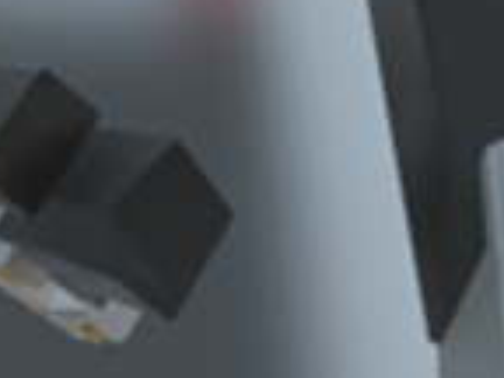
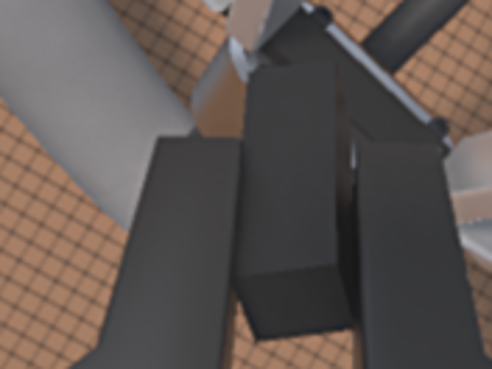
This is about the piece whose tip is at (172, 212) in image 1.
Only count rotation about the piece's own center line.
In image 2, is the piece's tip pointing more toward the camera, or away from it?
Away
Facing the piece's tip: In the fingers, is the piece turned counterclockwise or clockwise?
Clockwise
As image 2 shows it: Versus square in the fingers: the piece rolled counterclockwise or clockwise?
Counterclockwise
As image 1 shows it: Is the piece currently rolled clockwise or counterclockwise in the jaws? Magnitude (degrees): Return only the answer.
Clockwise, 14°
